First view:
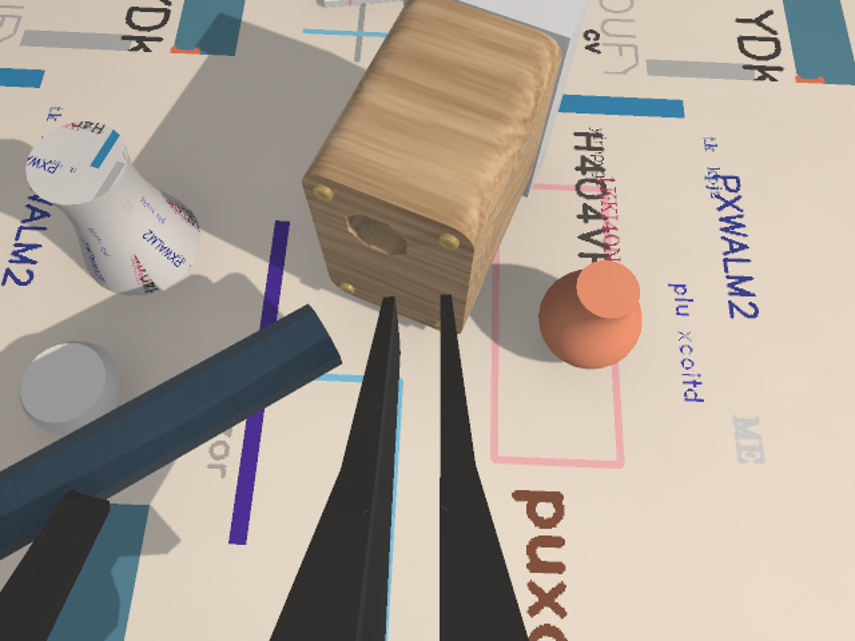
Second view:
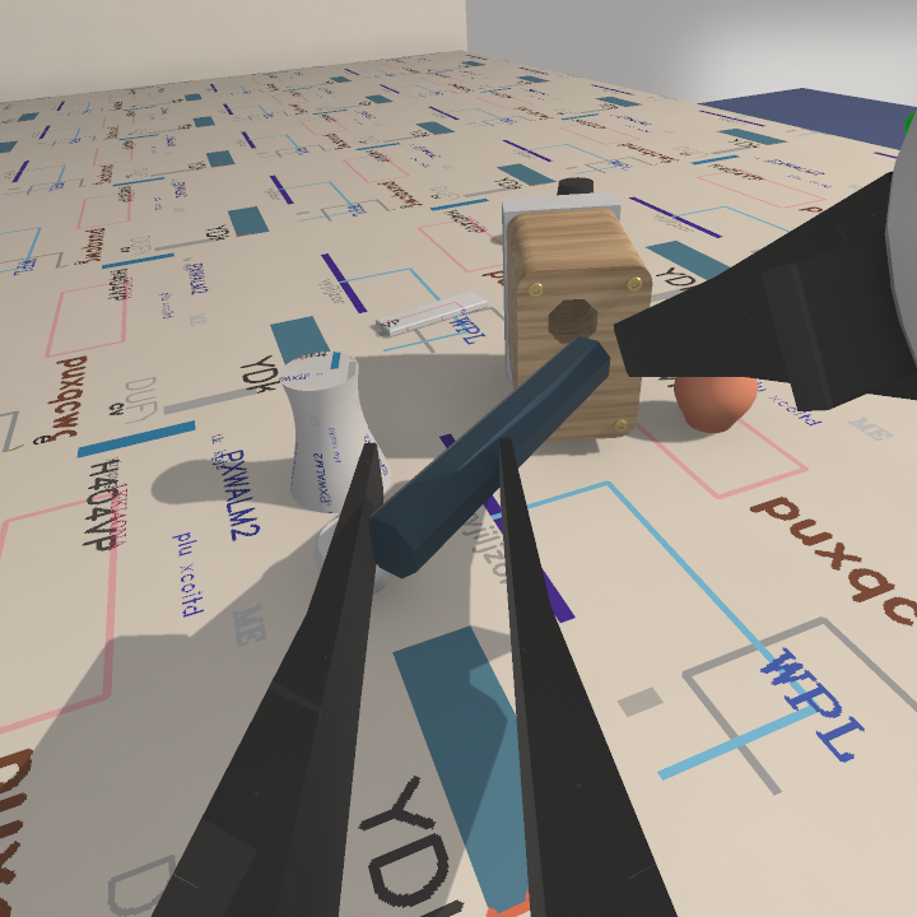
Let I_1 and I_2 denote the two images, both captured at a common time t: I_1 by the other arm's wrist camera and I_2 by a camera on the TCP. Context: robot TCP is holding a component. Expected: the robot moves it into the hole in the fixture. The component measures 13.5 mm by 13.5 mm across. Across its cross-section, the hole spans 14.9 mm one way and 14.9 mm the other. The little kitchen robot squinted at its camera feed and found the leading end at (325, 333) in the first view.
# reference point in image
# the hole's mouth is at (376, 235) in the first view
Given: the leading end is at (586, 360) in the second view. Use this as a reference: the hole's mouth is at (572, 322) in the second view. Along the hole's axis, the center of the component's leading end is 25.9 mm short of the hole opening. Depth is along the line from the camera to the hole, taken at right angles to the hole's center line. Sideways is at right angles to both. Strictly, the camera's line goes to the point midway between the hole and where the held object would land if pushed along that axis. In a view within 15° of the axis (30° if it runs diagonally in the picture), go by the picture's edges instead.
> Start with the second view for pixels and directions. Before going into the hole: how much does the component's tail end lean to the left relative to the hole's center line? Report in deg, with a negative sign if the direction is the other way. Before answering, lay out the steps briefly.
Leading end at (586, 360)
50 mm back along its center line: (488, 452)
If it were straight, that would be at (622, 472)
The difference has a component of 121.9 px to the left
At about 4.56 px/mm, that's 121.9 / 4.56 = 26.7 mm
Its tail end leans asin(26.7 / 50) = 32° that way, so its leading end points to the right
Answer: 32

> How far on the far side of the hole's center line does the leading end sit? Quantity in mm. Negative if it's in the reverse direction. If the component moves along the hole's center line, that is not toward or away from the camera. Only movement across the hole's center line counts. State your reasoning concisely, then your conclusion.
The second view: leading end at (586, 360), hole at (572, 322)
The first view: leading end at (325, 333), hole at (376, 235)
Let g be the gap along the axis, d the offset away from the second view's camera, and s the offset to the right in the second view
s ≈ 0.5 mm
In the second view it looks 11.1 mm out along the axis: 0.45 g + 0.89 d = 11.1
In the first view it looks 23.3 mm out along the axis: 0.91 g + 0.34 d - 0.23 s = 23.3
Solving: g = 26.0 mm, d = -0.7 mm
Answer: -0.7

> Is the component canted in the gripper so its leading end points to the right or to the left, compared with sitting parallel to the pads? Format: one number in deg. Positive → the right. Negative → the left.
34
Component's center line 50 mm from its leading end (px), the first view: (99, 460)
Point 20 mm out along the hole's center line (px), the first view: (337, 310)
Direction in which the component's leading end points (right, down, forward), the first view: [0.84, -0.49, 0.23]
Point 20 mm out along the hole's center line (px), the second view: (582, 353)
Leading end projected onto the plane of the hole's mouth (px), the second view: (573, 319)
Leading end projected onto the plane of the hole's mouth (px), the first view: (377, 234)

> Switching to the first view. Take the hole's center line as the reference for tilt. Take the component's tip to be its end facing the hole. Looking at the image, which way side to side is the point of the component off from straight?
Right

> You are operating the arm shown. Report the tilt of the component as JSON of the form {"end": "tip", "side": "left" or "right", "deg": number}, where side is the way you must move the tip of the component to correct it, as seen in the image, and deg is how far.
{"end": "tip", "side": "left", "deg": 33}
